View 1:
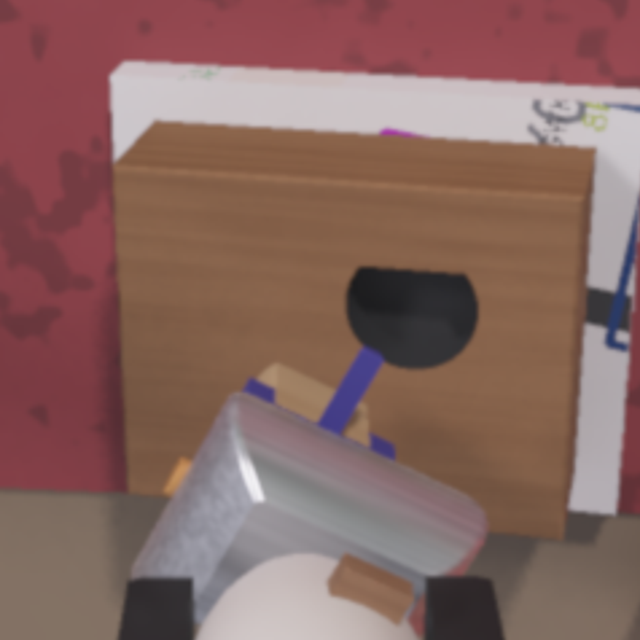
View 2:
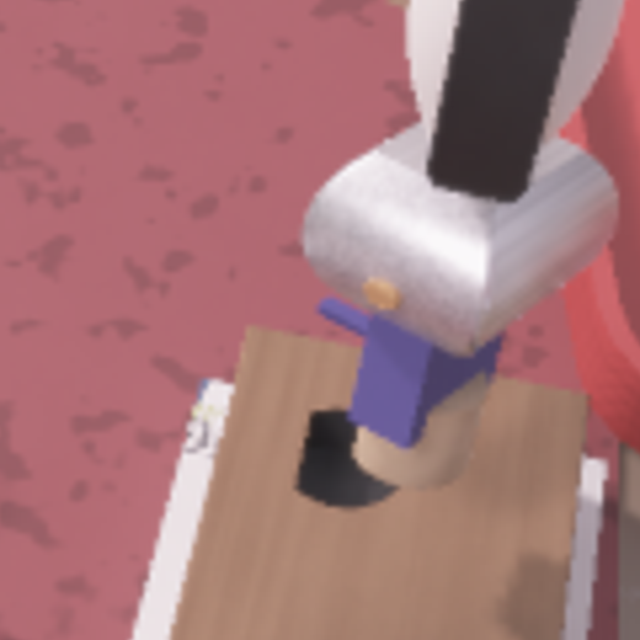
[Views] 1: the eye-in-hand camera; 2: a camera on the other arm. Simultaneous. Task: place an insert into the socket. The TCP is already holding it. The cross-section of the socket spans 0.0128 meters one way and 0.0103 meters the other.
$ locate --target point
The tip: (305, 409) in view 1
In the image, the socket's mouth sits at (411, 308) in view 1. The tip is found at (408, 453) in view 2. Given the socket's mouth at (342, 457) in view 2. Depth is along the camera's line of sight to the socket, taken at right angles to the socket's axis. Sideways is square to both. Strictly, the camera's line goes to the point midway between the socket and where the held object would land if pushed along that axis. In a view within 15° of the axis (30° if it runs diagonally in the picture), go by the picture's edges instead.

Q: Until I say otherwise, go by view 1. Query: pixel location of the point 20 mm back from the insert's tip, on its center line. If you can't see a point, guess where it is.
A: (307, 519)
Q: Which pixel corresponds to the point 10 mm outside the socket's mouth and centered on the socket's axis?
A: (393, 351)
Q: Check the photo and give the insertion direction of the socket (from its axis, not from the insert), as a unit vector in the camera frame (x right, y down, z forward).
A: [0.24, -0.41, 0.88]
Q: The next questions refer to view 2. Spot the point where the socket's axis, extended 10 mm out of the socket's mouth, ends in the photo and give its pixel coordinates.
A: (356, 389)
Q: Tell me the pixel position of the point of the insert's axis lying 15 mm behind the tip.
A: (440, 318)
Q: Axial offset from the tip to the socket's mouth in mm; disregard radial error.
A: 11.5 mm
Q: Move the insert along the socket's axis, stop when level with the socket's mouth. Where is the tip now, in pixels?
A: (389, 530)
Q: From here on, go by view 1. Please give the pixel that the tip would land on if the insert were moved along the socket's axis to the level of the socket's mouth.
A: (330, 357)
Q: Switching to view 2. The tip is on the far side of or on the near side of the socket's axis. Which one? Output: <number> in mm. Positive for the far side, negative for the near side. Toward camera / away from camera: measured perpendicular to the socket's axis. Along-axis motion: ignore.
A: -7.6
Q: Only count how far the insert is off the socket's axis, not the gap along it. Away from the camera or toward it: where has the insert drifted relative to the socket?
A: Toward it
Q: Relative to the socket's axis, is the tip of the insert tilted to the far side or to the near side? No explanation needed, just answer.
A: near side
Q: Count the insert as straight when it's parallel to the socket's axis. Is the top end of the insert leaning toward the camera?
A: No
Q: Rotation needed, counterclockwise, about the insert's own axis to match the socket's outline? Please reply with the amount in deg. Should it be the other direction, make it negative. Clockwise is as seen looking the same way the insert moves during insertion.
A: 27.8
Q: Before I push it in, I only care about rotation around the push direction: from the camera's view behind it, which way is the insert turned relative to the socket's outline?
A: Clockwise
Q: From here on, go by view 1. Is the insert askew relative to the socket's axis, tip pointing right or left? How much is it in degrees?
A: 11.9° left
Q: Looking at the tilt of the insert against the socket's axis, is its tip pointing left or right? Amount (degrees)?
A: 11.9° left
